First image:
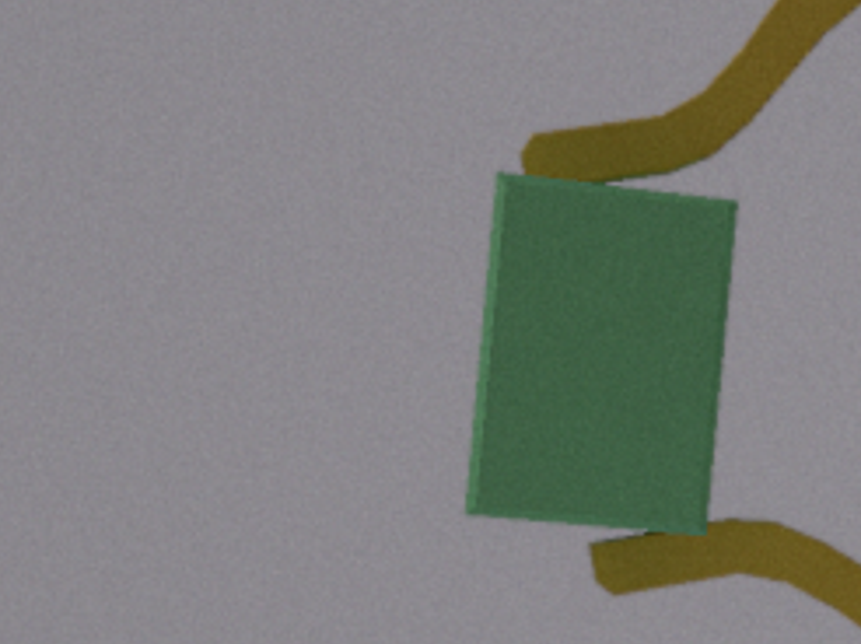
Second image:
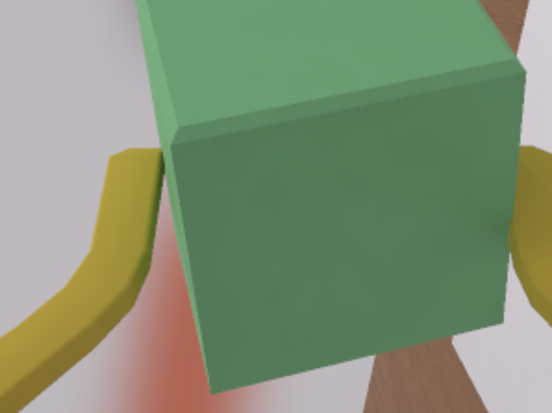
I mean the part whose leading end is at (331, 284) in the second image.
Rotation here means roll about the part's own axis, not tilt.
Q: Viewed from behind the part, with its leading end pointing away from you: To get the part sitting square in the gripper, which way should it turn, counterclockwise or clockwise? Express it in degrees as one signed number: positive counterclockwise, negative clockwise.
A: -15

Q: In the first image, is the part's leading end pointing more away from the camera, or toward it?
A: Toward
